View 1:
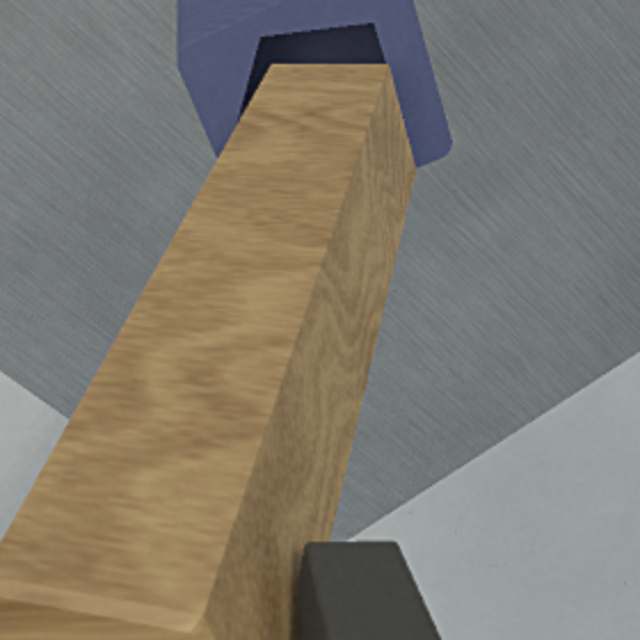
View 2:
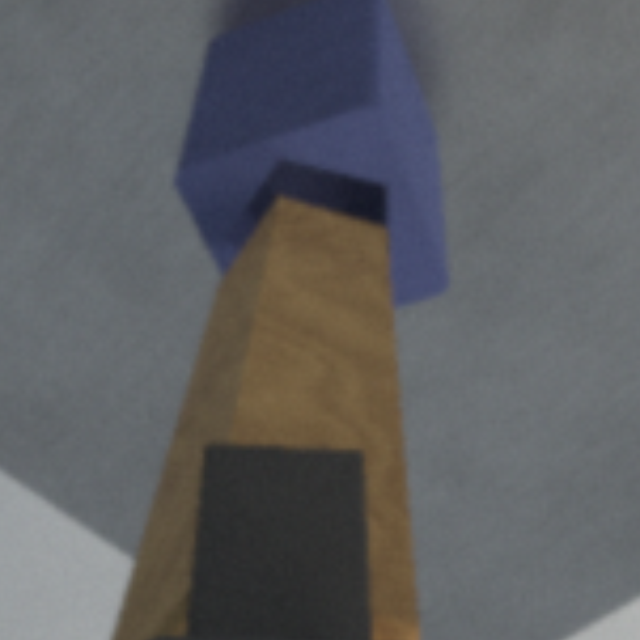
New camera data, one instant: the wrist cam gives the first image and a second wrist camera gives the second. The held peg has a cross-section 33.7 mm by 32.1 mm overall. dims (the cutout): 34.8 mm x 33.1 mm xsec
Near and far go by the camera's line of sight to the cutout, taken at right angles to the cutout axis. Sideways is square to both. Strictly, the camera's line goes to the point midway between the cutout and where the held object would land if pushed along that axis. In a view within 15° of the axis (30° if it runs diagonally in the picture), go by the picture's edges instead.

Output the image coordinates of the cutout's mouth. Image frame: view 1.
(316, 104)
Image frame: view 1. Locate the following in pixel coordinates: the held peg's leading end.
(327, 137)
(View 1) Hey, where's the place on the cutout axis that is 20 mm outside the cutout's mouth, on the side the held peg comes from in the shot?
(327, 145)
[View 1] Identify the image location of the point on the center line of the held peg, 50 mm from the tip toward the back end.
(275, 267)
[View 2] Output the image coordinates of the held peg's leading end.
(311, 281)
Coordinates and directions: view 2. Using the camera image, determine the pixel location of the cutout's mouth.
(315, 234)
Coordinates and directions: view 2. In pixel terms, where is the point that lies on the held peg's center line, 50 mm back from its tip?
(302, 381)
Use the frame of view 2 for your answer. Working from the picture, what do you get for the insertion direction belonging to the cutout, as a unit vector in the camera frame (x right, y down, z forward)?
[0.01, -0.62, 0.79]
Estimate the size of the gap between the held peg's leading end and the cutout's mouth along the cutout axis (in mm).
16.4 mm
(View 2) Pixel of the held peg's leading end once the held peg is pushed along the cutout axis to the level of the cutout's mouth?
(315, 235)
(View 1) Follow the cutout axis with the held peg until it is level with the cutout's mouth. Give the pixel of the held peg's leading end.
(318, 104)
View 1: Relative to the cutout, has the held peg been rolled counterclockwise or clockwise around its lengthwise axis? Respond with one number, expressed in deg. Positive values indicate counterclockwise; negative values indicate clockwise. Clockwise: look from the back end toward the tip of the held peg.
-2
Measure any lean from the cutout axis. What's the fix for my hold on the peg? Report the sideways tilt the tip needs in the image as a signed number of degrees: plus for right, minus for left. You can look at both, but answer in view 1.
-14°
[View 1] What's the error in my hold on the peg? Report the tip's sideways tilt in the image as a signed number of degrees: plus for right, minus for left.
14°
